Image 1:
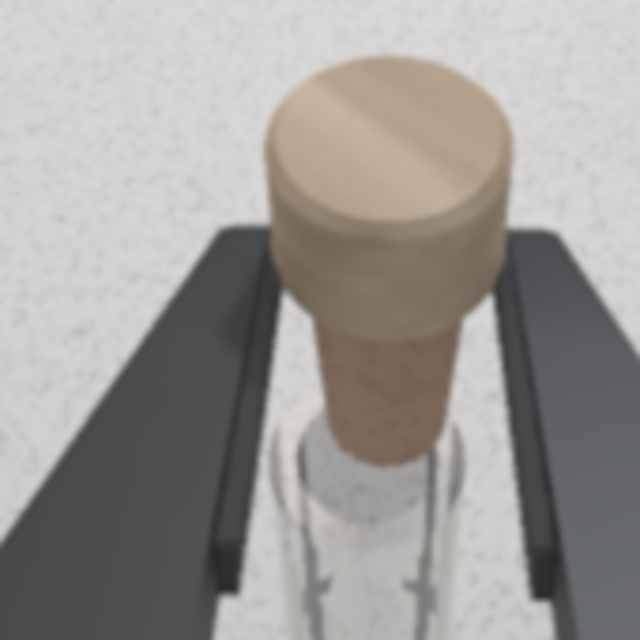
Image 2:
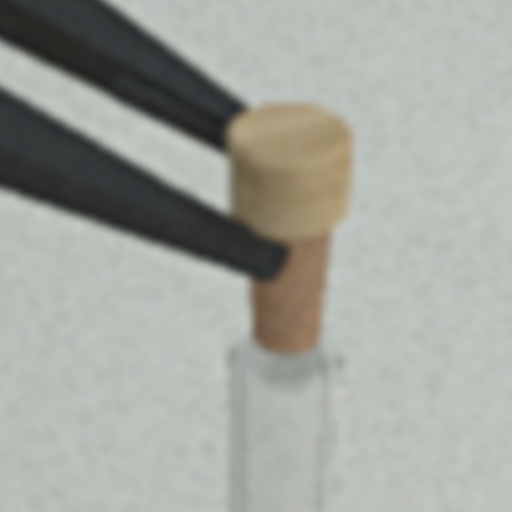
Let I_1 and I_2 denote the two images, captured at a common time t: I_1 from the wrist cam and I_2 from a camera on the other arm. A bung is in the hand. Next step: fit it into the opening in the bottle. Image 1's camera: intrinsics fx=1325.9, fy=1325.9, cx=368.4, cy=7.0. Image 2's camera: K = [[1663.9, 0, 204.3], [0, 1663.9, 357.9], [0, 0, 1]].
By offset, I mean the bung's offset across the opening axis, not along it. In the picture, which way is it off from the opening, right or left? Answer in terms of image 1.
right
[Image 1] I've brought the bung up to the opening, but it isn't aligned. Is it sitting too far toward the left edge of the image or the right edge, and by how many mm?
The right edge, 2 mm
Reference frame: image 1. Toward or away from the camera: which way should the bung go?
Toward the camera
